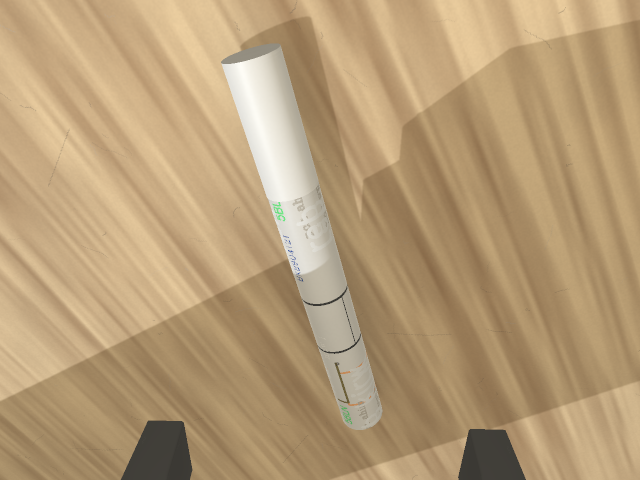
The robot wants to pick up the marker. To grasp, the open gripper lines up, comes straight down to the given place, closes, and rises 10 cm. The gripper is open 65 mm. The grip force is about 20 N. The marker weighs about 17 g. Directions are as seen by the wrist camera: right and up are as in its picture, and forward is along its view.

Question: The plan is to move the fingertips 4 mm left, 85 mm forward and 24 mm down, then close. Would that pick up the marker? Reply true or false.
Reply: false

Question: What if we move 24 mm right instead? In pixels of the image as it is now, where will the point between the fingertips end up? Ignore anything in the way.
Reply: (425, 450)

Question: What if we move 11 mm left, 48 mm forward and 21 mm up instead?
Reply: (291, 327)
